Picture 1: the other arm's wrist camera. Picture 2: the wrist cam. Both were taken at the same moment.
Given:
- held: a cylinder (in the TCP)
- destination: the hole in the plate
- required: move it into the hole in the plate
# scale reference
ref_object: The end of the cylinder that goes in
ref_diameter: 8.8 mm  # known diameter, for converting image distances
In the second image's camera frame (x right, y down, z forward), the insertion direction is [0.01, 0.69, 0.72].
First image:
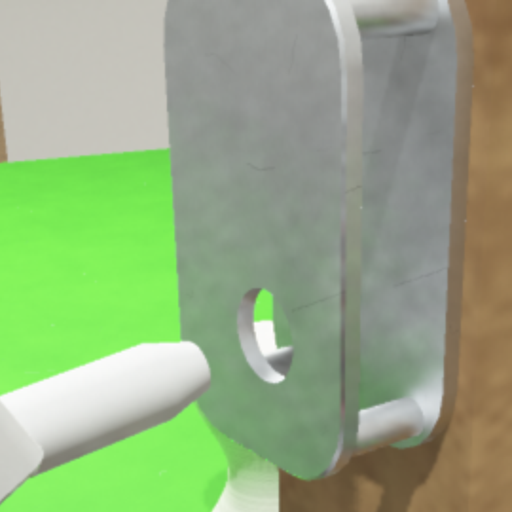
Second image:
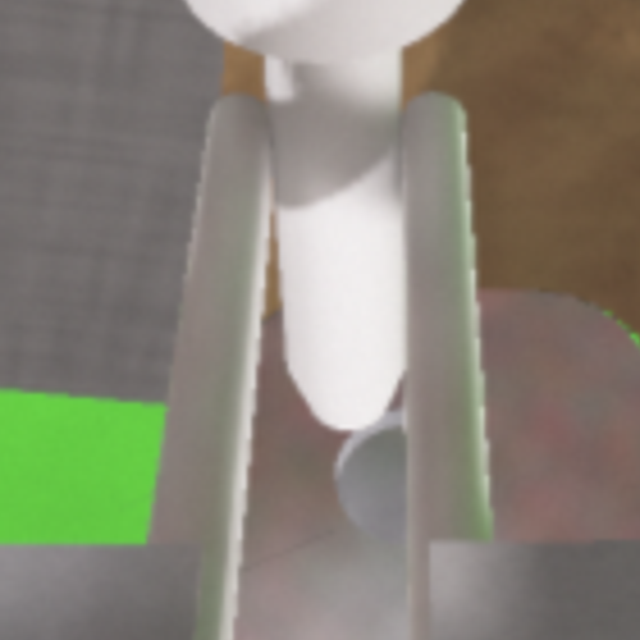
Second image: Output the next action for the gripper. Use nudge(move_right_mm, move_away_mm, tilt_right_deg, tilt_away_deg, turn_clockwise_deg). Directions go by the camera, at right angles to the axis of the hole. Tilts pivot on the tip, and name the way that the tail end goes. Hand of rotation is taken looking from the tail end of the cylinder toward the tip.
nudge(4.5, 0.1, 1, -6, 0)
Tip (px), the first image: (196, 367)
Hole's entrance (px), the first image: (264, 335)
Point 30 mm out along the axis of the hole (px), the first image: (30, 394)
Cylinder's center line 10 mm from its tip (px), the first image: (117, 397)
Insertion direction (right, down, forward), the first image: [0.80, -0.26, 0.54]
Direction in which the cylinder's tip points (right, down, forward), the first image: [0.78, -0.36, 0.50]
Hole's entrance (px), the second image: (409, 476)
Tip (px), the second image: (349, 396)
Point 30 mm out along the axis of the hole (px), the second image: (409, 262)
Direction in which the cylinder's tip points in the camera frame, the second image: [0.02, 0.77, 0.64]
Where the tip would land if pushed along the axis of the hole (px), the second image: (351, 478)
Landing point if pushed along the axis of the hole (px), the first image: (286, 343)
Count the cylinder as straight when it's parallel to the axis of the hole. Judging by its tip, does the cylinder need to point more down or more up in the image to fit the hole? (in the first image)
down
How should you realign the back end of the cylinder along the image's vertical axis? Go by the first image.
Tilt it up
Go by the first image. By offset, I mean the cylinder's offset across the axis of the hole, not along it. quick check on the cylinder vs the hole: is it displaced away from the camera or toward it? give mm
toward the camera, 4.2 mm
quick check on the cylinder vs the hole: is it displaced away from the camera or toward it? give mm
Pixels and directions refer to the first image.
toward the camera, 4.2 mm
